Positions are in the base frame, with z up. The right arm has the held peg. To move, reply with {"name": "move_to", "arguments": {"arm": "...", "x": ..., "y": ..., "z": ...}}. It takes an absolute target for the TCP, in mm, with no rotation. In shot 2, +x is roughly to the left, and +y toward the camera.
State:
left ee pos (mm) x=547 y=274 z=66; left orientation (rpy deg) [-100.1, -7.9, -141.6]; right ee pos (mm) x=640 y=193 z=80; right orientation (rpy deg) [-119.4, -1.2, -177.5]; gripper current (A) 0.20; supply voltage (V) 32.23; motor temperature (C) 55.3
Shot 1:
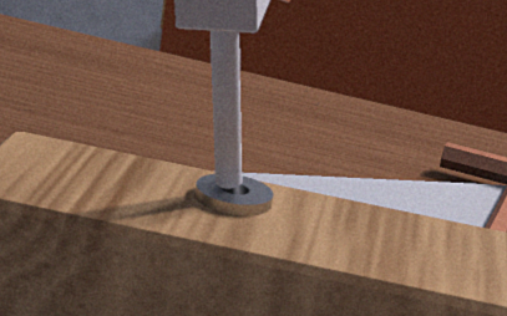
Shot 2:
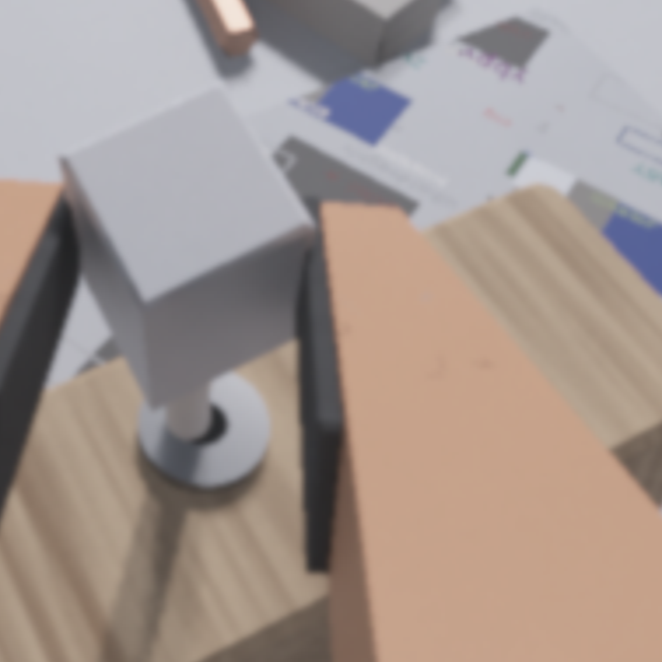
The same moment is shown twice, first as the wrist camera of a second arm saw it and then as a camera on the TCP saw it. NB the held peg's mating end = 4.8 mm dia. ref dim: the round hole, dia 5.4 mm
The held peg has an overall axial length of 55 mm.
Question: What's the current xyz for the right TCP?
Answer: x=640 y=193 z=80
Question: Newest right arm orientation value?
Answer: [-119.4, -1.2, -177.5]
